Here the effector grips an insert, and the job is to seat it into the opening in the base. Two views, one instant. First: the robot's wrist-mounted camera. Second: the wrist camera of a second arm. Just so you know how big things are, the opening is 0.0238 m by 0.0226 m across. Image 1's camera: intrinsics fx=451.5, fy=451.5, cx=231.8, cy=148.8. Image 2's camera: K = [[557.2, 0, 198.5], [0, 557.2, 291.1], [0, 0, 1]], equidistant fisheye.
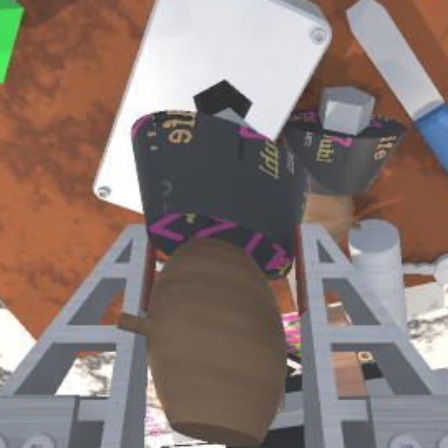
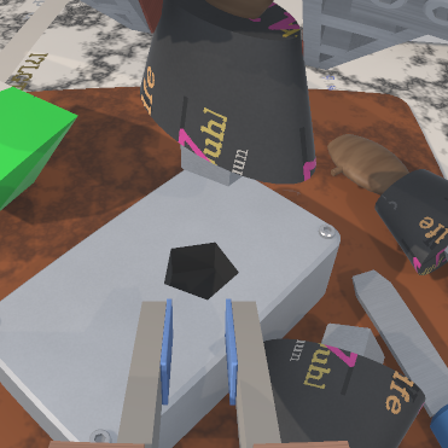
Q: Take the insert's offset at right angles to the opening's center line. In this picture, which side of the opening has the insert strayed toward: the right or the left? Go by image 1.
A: It has strayed toward the right.
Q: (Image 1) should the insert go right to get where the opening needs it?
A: no
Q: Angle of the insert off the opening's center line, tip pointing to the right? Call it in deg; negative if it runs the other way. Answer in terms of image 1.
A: -2
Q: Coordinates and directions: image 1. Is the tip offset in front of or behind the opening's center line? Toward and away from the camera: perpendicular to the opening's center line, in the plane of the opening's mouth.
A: in front
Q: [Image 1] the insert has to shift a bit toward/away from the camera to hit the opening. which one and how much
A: away, 8 mm
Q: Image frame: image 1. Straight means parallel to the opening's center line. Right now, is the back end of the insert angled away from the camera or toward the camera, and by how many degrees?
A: Away from the camera, 5 degrees
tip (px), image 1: [224, 138]
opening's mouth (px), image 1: [222, 108]
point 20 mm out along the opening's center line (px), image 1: [219, 132]
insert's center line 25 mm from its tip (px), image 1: [223, 190]
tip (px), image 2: [220, 156]
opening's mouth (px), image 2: [199, 268]
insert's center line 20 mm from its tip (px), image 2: [224, 98]
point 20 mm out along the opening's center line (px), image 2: [200, 223]
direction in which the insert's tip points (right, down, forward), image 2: [-0.01, 0.53, 0.85]
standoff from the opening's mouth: 39 mm
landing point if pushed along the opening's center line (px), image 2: [216, 253]
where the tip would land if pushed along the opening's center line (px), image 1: [229, 89]
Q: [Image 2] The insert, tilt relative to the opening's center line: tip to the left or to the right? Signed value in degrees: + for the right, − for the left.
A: 0
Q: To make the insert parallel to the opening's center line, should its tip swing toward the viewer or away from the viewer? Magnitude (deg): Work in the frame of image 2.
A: 5° toward
